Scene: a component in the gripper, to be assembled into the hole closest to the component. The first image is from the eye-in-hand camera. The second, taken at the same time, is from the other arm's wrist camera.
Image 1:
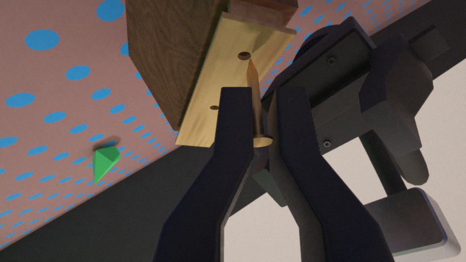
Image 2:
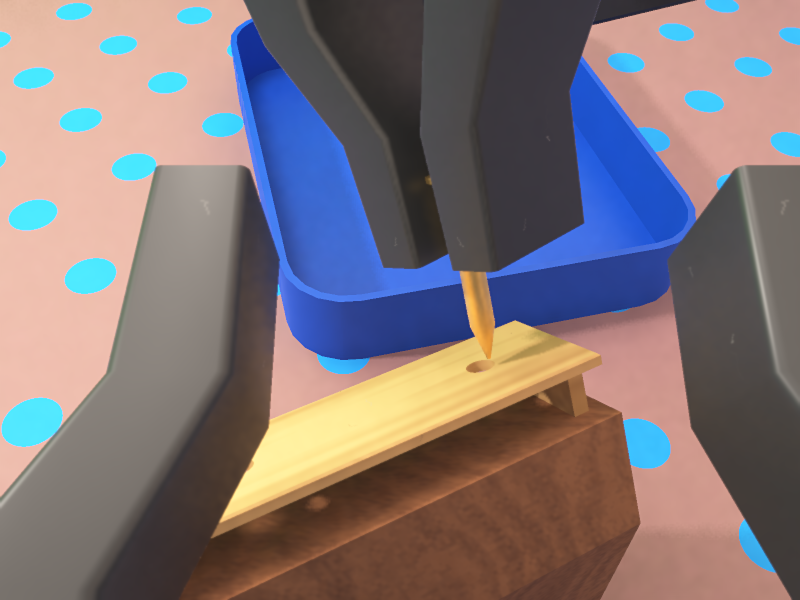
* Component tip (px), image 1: (250, 59)
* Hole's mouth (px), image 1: (244, 56)
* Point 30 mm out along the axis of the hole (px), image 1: (247, 129)
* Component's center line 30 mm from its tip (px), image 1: (257, 133)
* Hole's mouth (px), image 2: (480, 366)
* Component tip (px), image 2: (488, 358)
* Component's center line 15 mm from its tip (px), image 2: (473, 277)
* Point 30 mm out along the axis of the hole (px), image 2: (443, 201)
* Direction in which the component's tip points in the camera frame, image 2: [0.21, 0.92, 0.33]
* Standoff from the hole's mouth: 1.7 mm
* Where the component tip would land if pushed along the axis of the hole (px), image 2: (490, 367)
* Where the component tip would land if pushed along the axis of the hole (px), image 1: (250, 55)
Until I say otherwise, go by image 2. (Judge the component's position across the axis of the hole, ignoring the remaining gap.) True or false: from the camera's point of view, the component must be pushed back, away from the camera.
True
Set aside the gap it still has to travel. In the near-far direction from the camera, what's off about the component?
It's too near the camera.
